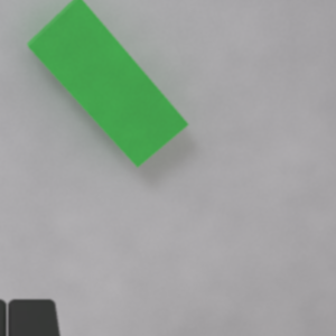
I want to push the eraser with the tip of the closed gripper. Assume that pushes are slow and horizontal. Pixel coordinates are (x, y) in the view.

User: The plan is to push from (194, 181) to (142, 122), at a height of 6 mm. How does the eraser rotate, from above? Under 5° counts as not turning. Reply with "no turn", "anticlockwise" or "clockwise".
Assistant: no turn
